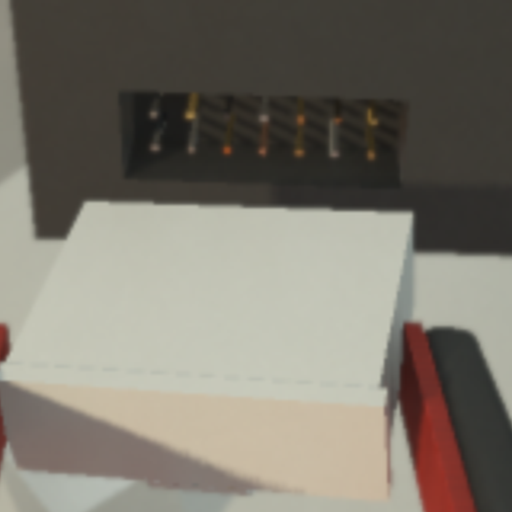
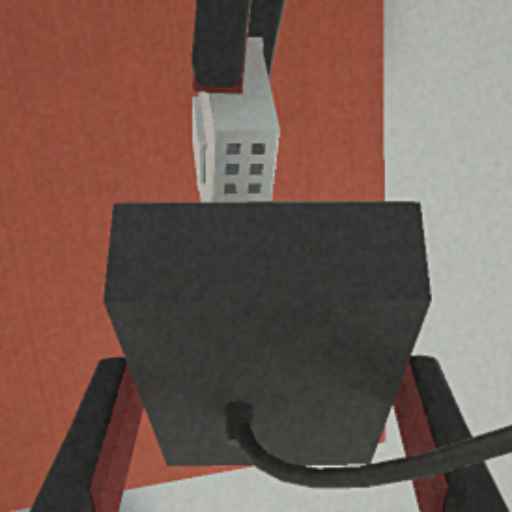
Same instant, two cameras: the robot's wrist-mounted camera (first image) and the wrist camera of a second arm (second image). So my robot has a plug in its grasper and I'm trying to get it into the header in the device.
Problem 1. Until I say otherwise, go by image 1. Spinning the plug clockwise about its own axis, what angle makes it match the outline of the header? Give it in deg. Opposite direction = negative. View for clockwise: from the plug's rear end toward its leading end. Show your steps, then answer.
Across its leading end, its midline runs from (97, 243) to (414, 257)
Matched to the header, that would run from (94, 230) to (413, 271)
So it's rolled about 6° anticlockwise
Final answer: 6
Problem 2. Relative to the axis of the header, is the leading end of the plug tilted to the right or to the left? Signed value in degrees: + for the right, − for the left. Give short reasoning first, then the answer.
Leading end at (251, 250)
20 mm back along its center line: (205, 389)
If it were straight, that would be at (239, 370)
The difference has a component of 32.8 px to the left
At about 11.4 px/mm, that's 32.8 / 11.4 = 2.9 mm
Its rear end leans asin(2.9 / 20) = 8° that way, so its leading end points to the right
Final answer: 8
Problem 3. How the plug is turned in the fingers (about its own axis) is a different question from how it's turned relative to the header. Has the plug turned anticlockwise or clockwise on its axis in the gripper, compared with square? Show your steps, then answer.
Across its leading end, its midline runs from (97, 243) to (414, 257)
Square in the fingers, that would run from (94, 227) to (413, 274)
So it's rolled about 7° anticlockwise
Final answer: Anticlockwise
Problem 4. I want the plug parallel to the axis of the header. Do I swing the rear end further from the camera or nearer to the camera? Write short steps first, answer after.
Leading end at (251, 250)
20 mm back along its center line: (205, 389)
If it were straight, that would be at (239, 370)
The difference has a component of 24.8 px further from the camera
At about 9.07 px/mm, that's 24.8 / 9.07 = 2.7 mm
Its rear end leans asin(2.7 / 20) = 8° that way, so its leading end points nearer to the camera
Final answer: Nearer
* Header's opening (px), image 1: (262, 141)
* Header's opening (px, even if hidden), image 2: (240, 320)
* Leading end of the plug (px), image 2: (241, 206)
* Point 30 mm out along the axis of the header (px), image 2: (241, 180)
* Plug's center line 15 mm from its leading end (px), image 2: (232, 153)
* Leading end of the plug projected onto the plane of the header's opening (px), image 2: (240, 321)
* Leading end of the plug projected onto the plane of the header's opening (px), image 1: (261, 141)
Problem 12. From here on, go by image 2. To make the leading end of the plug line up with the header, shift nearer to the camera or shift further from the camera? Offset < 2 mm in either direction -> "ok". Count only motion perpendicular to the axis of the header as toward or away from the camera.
ok
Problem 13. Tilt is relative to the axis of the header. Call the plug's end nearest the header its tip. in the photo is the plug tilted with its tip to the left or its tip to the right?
right
